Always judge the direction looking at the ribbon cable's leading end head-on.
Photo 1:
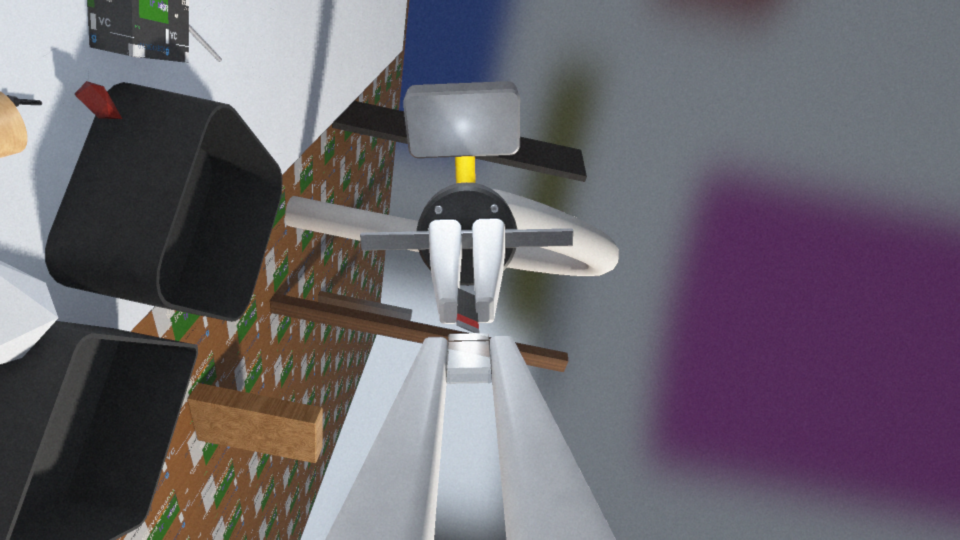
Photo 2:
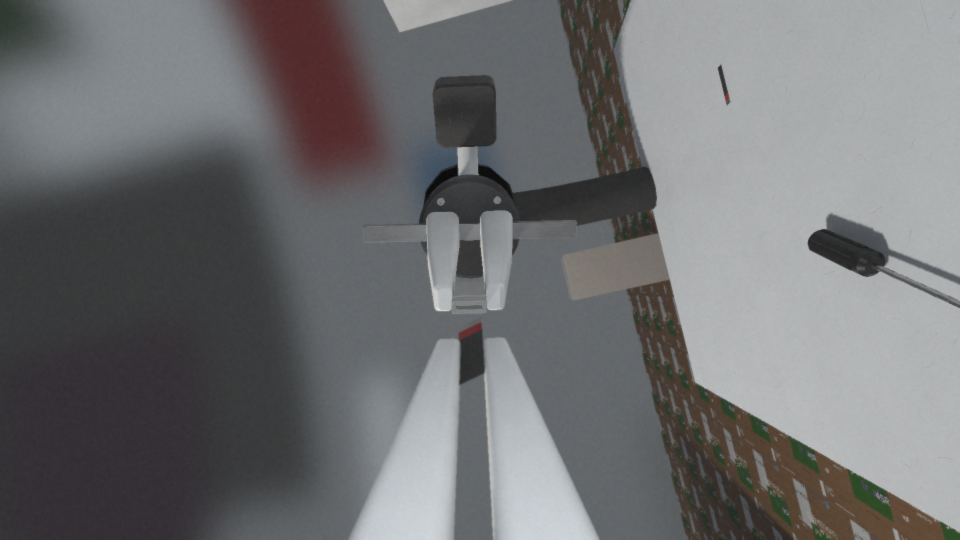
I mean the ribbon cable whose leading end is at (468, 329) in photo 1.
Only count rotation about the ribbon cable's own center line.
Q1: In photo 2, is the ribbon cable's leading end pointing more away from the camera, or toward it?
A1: away

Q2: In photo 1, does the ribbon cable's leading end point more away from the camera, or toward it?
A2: toward

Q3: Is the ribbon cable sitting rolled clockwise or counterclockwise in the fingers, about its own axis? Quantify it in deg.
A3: clockwise, 26°
